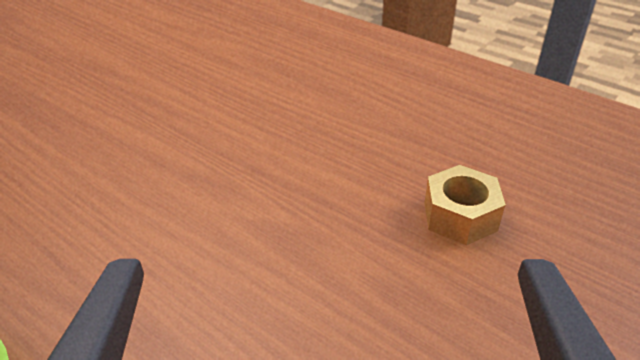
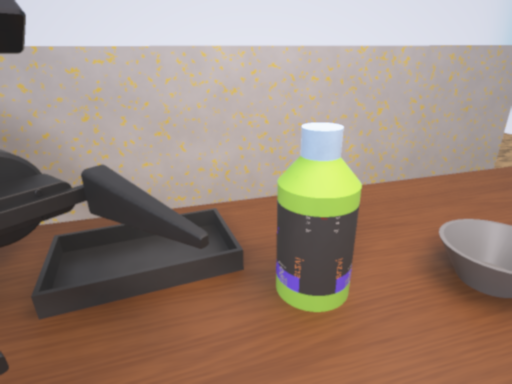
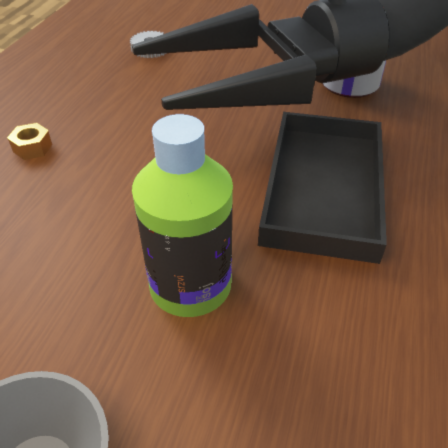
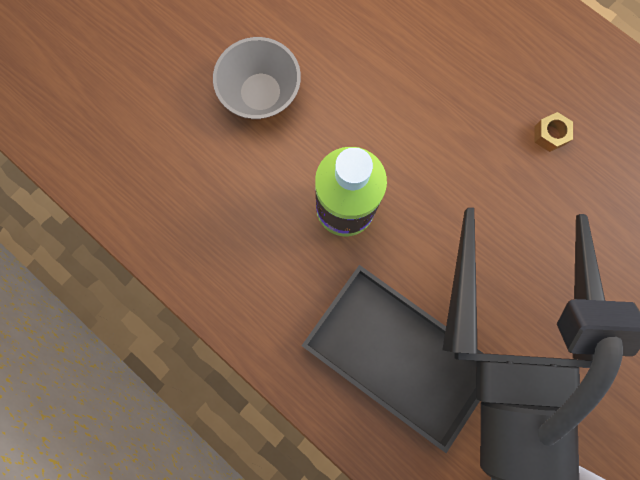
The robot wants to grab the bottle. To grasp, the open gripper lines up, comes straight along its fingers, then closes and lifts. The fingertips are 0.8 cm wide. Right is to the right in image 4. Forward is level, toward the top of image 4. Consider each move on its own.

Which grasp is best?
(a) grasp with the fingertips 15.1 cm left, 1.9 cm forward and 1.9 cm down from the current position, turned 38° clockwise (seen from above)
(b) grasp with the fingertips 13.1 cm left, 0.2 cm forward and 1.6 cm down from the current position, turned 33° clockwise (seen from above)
(a)

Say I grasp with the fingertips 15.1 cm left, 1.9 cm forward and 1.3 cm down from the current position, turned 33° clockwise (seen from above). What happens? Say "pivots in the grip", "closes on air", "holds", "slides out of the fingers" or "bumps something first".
holds

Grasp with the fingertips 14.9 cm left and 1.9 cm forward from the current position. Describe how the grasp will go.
It's held firmly, and lifts cleanly.
